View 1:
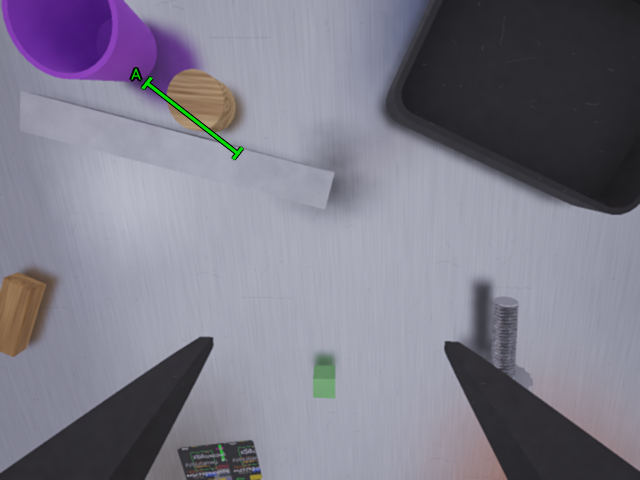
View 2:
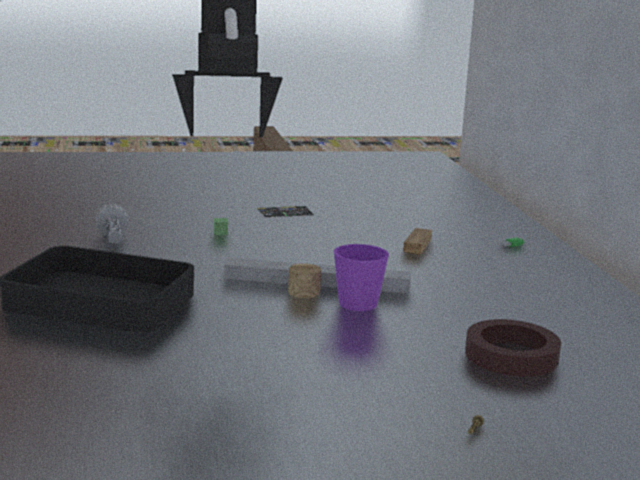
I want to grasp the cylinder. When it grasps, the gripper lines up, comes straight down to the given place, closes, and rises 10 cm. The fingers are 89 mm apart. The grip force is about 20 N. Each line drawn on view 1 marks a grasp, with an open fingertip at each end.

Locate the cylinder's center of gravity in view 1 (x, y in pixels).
(203, 103)

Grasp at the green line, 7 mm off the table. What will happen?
A finger hits the cup on the way in.
